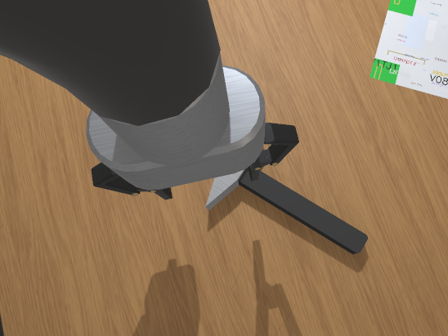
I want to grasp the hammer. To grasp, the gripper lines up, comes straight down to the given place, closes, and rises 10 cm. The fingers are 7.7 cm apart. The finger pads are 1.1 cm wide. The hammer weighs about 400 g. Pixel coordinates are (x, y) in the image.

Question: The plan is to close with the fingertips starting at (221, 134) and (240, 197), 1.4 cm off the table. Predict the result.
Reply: It's held firmly, and lifts cleanly.
